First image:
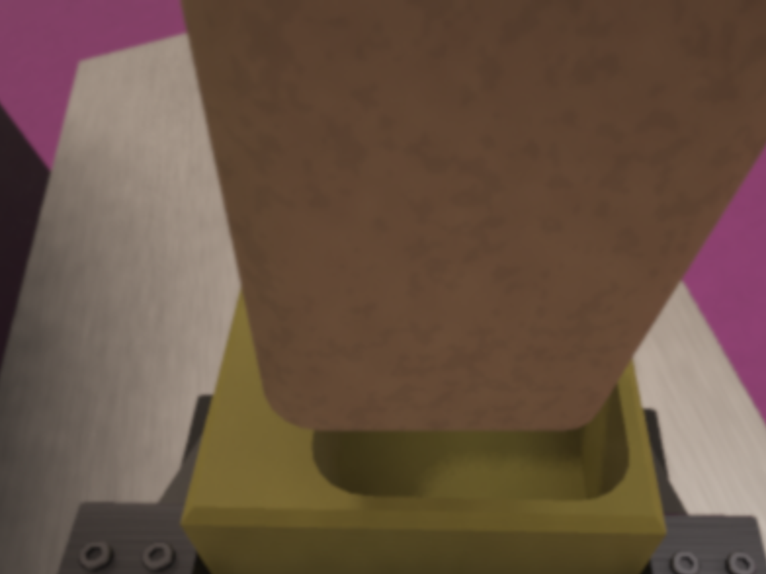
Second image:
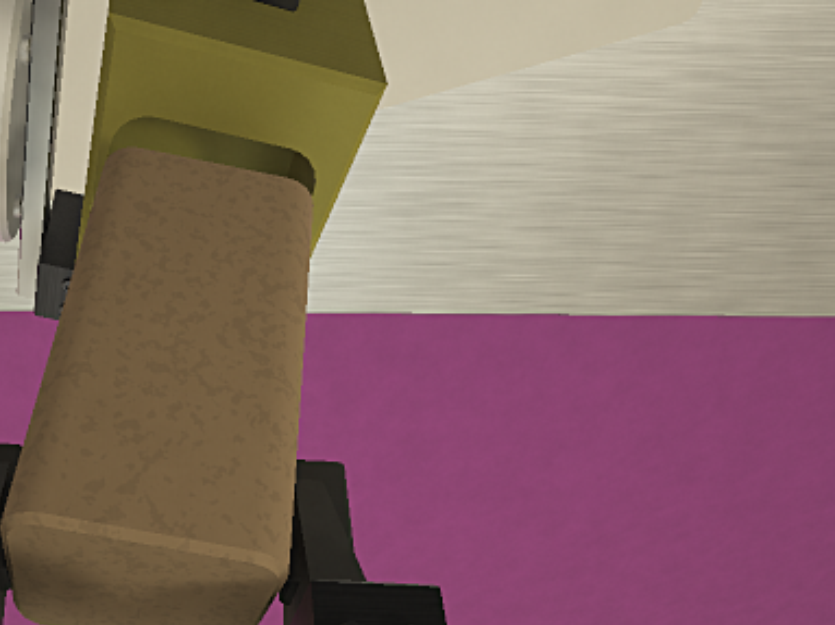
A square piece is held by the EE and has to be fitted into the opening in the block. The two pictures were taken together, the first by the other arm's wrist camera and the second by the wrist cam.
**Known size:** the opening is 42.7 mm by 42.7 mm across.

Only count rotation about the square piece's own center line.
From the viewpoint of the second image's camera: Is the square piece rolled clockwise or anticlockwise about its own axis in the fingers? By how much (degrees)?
4 degrees clockwise

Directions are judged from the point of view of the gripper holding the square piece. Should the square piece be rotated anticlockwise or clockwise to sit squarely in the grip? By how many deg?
4 degrees anticlockwise

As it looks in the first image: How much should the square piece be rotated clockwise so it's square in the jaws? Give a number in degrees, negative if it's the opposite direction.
-4
